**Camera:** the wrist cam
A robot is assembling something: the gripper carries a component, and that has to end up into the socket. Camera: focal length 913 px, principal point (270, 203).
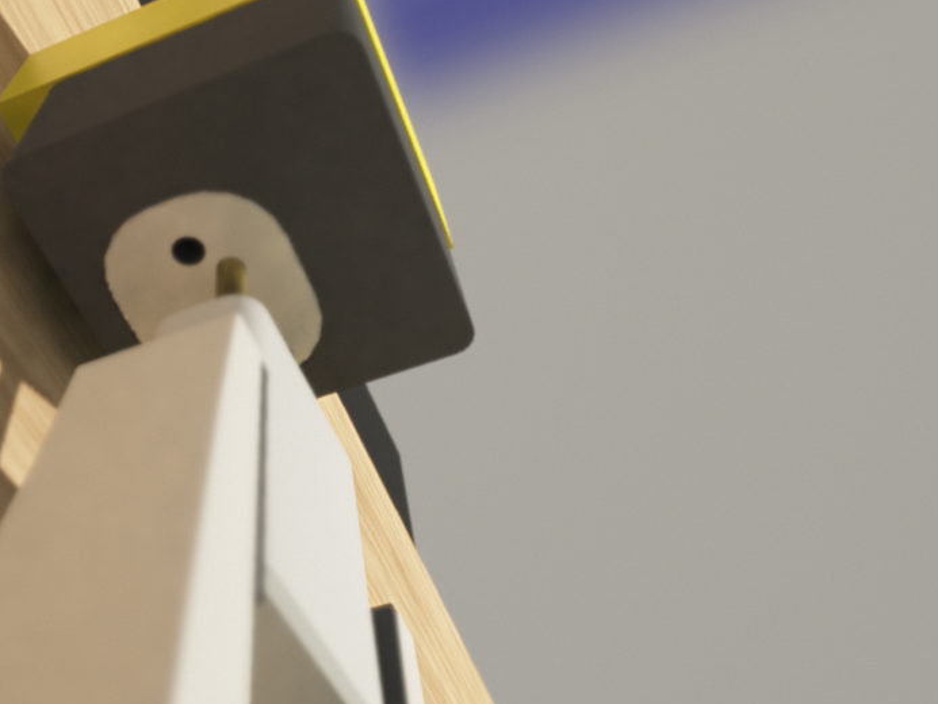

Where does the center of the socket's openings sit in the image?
(214, 299)
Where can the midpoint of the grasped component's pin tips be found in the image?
(256, 311)
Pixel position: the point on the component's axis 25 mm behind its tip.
(259, 436)
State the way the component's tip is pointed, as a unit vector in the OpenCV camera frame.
[-0.03, -0.55, 0.84]
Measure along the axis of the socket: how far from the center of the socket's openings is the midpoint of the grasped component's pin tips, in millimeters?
2.4 mm
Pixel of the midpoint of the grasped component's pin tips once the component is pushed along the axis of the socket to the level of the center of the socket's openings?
(256, 302)
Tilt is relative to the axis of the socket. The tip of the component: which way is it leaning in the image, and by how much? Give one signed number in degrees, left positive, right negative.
2°
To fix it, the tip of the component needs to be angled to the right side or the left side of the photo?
It needs to be angled to the right side.
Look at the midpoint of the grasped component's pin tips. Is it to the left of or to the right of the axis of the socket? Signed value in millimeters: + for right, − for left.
6.6
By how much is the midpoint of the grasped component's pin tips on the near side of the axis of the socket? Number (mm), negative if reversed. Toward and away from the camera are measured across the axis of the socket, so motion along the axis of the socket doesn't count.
-0.1
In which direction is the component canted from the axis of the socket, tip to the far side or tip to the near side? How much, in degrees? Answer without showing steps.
near side, 5°
